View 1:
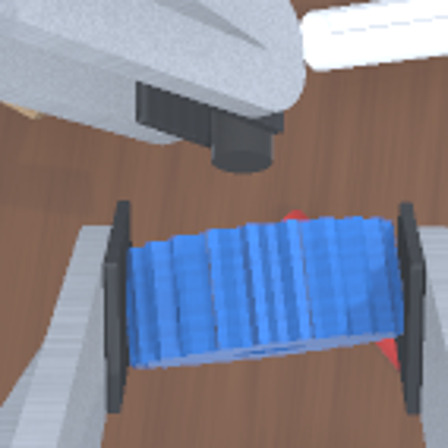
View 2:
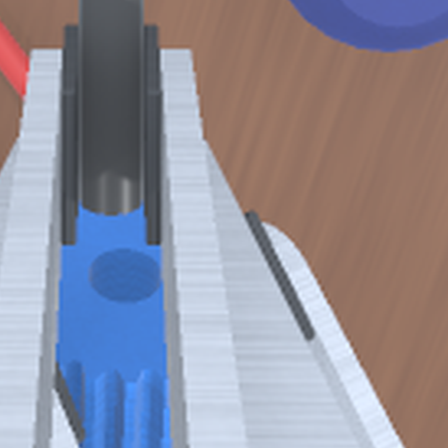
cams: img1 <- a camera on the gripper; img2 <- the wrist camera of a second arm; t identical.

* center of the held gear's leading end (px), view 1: (258, 240)
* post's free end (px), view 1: (242, 162)
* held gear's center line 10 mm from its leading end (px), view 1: (268, 334)
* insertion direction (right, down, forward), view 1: [0.00, -0.84, 0.54]
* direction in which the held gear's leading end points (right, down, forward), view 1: [-0.12, -0.93, 0.34]
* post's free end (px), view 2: (111, 200)
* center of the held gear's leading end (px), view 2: (125, 275)
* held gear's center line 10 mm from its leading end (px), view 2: (122, 345)
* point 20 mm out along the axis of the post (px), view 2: (111, 373)
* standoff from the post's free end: 9 mm
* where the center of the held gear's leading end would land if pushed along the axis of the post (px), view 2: (125, 195)
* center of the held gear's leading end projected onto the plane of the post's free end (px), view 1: (258, 162)

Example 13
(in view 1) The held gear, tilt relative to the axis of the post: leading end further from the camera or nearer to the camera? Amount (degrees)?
nearer, 12 degrees

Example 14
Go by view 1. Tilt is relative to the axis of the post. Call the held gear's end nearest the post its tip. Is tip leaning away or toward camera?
toward

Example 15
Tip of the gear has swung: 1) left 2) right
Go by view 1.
1

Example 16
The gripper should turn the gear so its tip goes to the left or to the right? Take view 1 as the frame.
So the tip goes to the right.

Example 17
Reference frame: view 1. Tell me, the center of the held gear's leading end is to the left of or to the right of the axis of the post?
right

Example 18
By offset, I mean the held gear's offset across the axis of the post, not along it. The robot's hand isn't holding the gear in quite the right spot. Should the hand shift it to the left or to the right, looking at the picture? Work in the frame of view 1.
It should shift it to the left.
